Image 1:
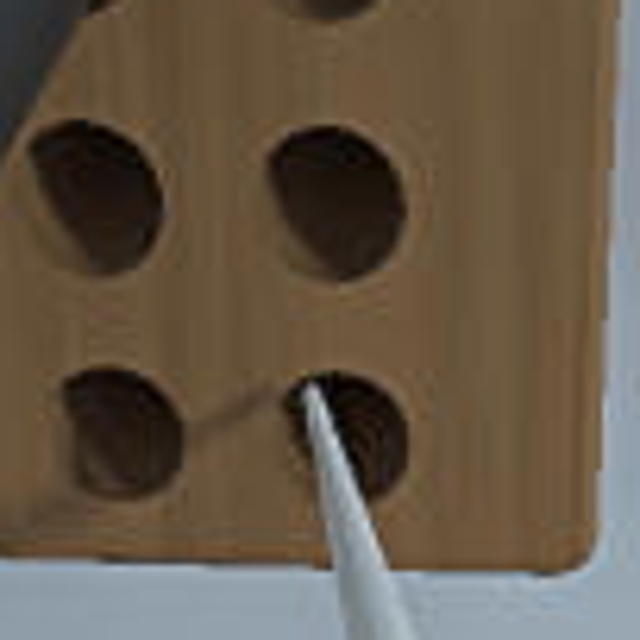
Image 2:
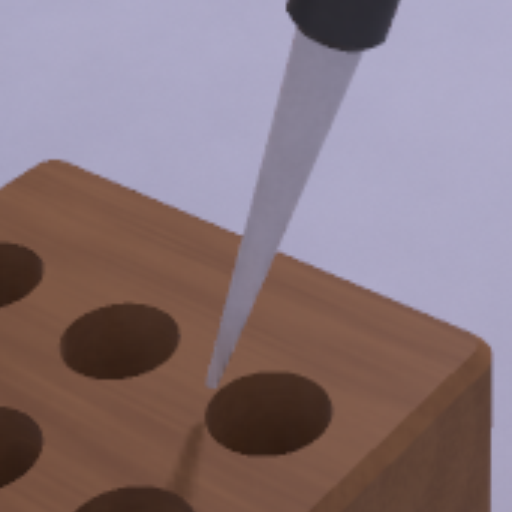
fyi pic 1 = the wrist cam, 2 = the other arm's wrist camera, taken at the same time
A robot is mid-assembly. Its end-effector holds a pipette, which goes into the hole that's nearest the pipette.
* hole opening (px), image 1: [340, 441]
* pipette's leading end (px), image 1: [311, 393]
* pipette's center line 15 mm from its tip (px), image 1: [345, 516]
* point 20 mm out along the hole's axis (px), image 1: [315, 557]
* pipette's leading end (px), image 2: [211, 384]
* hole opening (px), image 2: [268, 412]
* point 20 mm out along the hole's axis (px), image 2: [252, 237]
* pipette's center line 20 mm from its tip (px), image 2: [272, 207]
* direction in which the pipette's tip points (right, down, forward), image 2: [-0.31, 0.80, 0.51]
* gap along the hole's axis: 2.3 mm
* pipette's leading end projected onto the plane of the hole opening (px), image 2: [213, 403]
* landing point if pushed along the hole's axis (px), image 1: [314, 380]
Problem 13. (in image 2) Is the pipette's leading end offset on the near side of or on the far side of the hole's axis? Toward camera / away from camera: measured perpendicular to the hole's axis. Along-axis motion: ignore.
far side
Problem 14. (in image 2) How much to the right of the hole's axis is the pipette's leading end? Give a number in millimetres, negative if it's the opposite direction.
-5.0
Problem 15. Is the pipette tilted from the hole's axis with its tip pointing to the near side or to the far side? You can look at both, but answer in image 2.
near side
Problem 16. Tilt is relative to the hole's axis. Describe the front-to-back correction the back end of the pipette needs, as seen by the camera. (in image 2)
Leaning toward the camera
